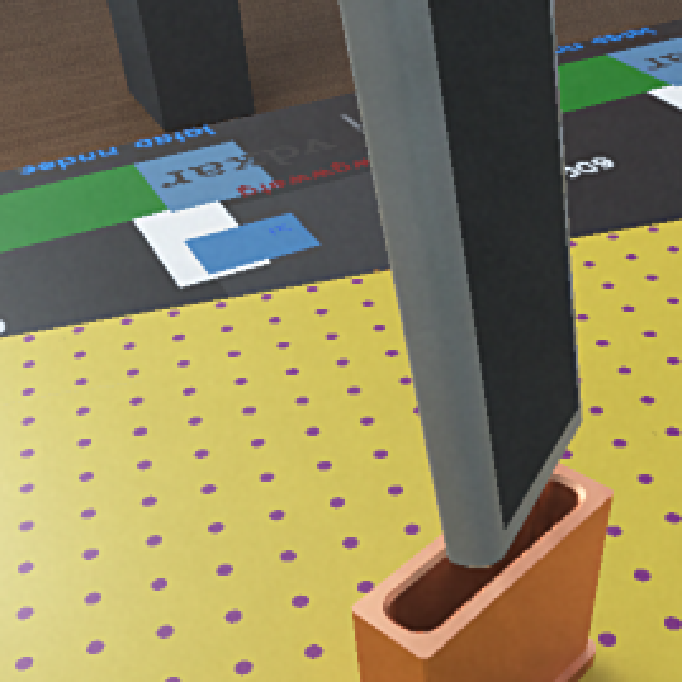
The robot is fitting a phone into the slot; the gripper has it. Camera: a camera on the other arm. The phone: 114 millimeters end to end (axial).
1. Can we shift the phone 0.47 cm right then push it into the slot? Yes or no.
No. That move goes the wrong way. Tilt the phone's back end 9° right and 7° closer to the camera, pivoting on its tip. Turn it 18° clockwise, as seen from its back end. Move the phone 0.47 cm left. Then guide it straight in.
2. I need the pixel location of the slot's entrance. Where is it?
(489, 546)
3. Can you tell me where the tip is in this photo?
(520, 487)
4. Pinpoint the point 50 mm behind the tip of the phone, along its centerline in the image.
(481, 174)
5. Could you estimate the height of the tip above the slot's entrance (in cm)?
1.41 cm
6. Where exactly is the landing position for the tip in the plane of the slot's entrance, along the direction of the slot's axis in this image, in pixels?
(516, 548)
